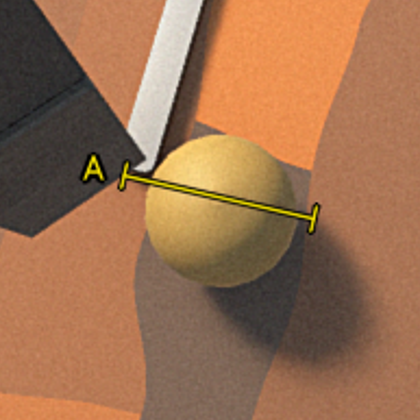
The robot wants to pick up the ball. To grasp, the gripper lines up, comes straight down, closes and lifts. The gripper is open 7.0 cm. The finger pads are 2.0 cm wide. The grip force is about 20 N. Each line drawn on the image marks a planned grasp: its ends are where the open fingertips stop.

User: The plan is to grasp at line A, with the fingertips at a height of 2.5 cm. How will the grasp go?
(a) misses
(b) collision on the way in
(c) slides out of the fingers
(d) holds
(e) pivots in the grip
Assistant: d
